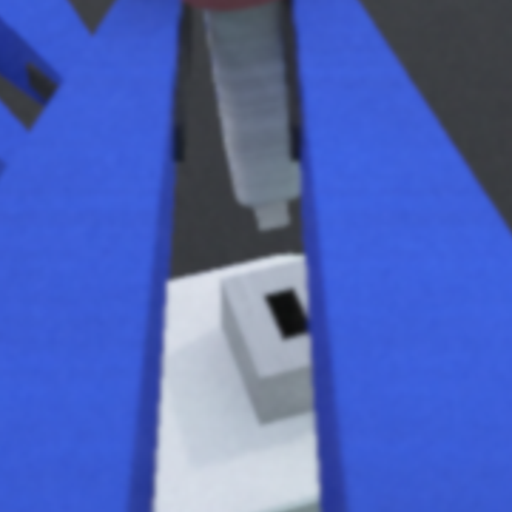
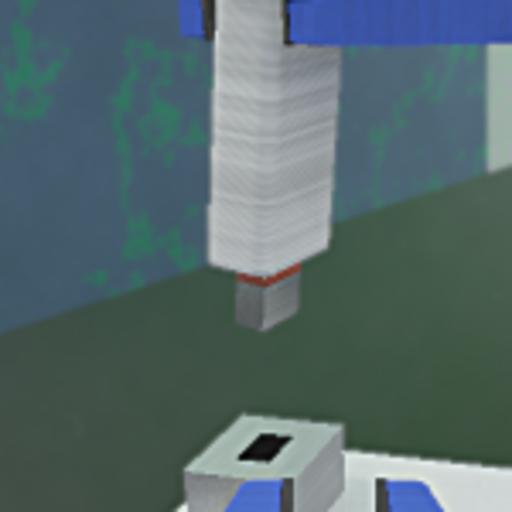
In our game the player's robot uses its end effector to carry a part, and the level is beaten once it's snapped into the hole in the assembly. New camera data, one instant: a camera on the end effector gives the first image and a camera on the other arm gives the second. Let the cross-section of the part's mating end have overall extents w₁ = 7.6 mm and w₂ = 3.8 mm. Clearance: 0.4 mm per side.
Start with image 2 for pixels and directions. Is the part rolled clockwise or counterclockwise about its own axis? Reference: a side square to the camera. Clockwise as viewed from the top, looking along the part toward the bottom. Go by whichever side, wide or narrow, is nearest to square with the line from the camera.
clockwise
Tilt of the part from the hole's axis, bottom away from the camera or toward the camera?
away
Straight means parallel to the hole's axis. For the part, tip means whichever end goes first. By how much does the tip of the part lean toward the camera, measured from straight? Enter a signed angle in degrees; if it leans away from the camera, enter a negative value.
-3°
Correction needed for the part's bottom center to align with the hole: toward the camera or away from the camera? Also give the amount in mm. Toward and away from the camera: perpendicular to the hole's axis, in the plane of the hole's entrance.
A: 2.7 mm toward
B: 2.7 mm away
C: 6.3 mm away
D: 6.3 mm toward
B
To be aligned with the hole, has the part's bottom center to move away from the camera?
yes
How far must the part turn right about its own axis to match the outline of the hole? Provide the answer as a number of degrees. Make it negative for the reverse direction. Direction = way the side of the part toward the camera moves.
10
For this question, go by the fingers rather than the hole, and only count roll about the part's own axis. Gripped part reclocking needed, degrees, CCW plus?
-8°
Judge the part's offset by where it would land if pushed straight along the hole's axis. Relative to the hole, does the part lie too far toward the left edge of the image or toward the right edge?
It lies too far toward the right edge.
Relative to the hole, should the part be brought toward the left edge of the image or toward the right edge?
It should be brought toward the left edge.
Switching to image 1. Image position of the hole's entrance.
(288, 313)
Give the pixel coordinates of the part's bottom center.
(269, 207)
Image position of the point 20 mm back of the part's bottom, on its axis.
(252, 86)
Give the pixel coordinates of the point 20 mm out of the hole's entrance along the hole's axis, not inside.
(291, 200)
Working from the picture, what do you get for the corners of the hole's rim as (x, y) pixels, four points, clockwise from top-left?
(262, 294), (293, 287), (315, 332), (282, 340)
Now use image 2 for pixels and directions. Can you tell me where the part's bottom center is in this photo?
(266, 318)
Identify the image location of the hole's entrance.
(265, 447)
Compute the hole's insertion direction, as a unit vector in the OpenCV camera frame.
[0.05, 0.92, 0.39]
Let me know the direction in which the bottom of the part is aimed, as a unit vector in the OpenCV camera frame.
[-0.07, 0.90, 0.43]
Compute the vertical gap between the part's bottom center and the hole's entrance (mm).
17.8
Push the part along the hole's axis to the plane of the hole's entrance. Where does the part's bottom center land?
(276, 455)
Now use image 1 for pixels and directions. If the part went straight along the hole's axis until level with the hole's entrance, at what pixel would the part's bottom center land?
(268, 306)
